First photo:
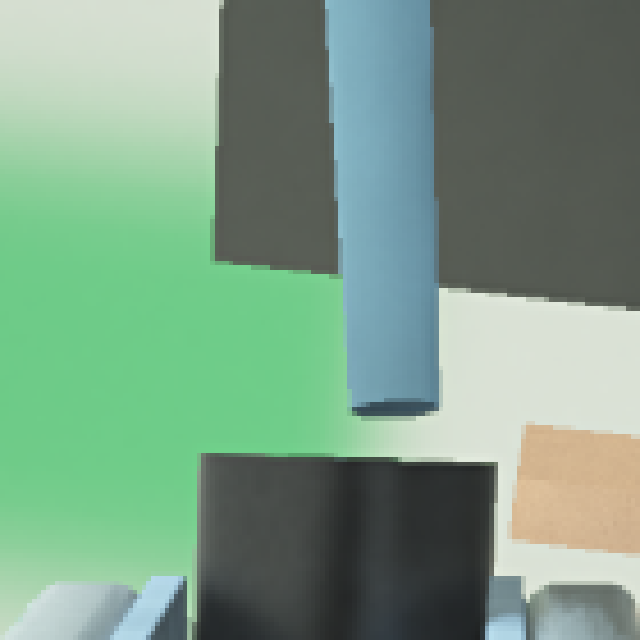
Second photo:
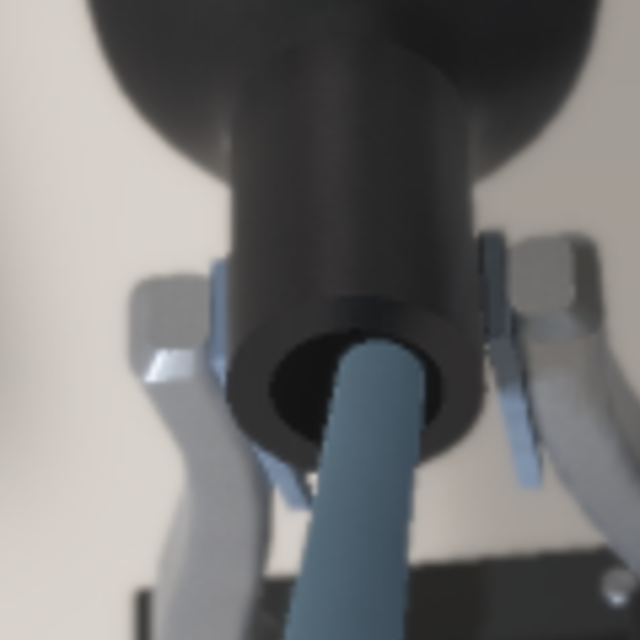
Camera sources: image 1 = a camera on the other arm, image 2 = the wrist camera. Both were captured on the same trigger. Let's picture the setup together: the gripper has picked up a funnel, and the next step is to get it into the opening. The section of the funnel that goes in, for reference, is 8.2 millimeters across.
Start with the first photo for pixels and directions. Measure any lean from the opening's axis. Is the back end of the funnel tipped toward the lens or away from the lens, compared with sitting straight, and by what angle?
Away from the lens, 11°

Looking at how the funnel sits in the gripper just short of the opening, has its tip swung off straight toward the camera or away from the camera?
Its tip has swung 11° toward the camera.

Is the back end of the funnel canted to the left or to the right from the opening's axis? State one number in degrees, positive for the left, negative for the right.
4

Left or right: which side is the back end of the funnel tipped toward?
Left

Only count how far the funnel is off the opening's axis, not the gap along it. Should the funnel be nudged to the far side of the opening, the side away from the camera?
No

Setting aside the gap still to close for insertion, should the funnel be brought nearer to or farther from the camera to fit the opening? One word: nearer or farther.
nearer
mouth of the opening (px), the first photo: [349, 457]
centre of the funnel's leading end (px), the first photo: [395, 409]
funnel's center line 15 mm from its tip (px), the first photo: [386, 209]
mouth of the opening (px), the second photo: [357, 392]
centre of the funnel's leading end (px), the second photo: [381, 377]
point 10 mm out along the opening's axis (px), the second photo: [360, 491]
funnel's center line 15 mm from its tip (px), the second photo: [362, 510]
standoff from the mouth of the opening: 3.5 mm
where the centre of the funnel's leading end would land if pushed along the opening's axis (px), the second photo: [380, 342]
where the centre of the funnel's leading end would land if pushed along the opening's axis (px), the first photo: [393, 458]

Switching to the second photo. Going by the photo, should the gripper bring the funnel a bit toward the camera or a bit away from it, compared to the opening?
A bit away from the camera, 5.4 mm.

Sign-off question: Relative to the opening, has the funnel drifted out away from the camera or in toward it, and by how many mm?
In toward the camera, 5.4 mm
